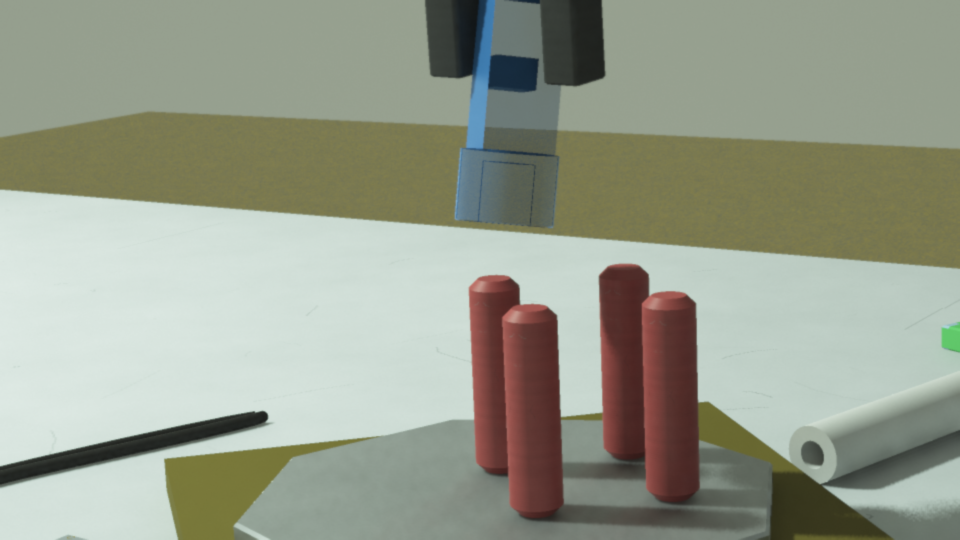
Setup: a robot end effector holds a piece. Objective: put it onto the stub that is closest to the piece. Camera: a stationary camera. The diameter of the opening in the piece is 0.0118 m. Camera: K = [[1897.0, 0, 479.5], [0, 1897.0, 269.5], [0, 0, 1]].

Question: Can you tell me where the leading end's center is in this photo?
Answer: (504, 223)
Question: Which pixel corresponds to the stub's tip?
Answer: (493, 278)
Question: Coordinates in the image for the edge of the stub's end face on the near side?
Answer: (493, 281)
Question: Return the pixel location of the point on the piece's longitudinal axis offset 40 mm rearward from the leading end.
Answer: (519, 44)
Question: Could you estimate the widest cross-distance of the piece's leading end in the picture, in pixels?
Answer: 99 px
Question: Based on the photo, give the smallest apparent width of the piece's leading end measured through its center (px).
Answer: 1 px
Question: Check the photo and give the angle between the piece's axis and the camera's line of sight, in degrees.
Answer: 90 deg
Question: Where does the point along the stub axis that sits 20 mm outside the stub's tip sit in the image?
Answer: (490, 190)
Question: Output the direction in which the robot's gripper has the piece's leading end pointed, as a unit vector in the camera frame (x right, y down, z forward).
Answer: [-0.08, 1.00, 0.03]
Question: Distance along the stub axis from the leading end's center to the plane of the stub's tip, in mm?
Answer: 12.6 mm
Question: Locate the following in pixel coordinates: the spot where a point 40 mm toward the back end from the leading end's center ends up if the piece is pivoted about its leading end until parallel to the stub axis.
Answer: (497, 43)
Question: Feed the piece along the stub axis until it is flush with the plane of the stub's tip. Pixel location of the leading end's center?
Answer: (506, 279)
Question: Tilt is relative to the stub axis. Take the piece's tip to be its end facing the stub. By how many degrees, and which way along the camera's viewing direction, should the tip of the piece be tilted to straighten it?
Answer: 10° away from the camera
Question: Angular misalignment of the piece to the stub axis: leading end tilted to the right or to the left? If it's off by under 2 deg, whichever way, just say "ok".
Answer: left
